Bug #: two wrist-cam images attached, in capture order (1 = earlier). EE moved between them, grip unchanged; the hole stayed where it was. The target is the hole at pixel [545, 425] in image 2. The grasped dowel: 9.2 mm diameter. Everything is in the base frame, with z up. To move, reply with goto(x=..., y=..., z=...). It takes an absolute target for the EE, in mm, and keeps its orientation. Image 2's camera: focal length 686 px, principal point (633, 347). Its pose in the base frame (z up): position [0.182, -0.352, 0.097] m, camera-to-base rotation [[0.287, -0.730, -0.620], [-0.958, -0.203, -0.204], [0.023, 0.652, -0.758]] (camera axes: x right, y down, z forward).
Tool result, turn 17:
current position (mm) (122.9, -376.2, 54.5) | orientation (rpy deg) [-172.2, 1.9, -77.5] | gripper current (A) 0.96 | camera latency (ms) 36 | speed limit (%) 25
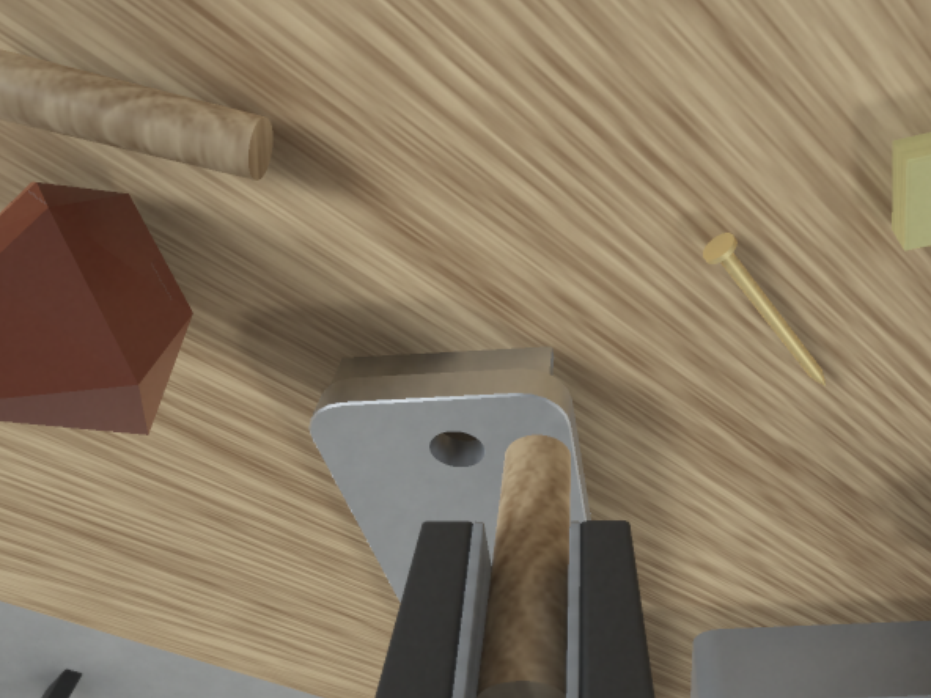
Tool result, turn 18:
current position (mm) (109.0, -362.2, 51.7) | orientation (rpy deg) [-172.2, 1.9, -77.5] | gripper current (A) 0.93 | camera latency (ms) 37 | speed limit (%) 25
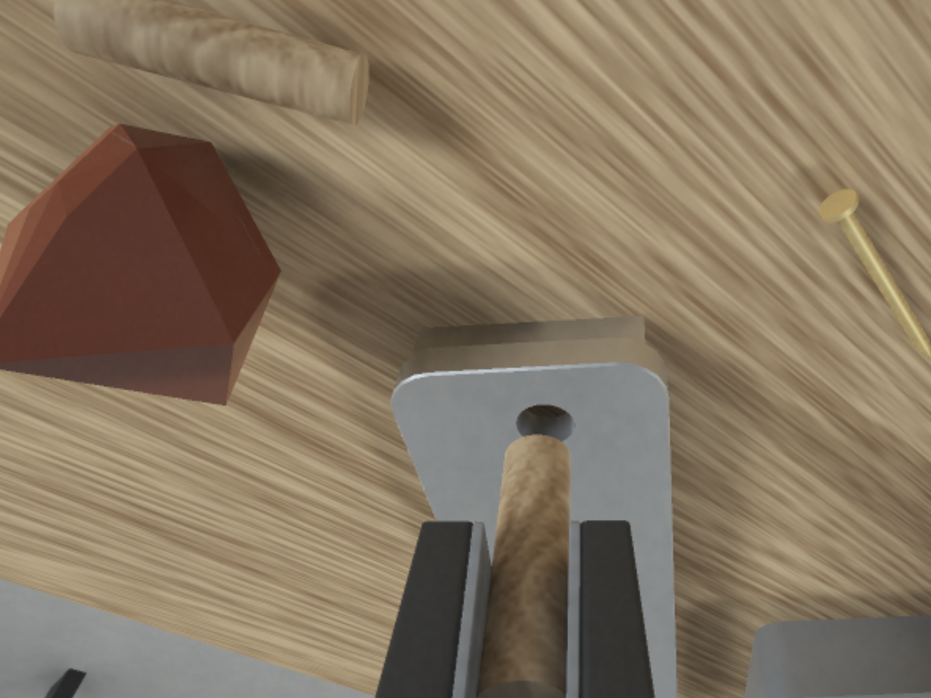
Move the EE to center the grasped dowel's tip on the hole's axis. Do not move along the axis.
goto(x=95.0, y=-364.7, z=51.7)
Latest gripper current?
0.93 A
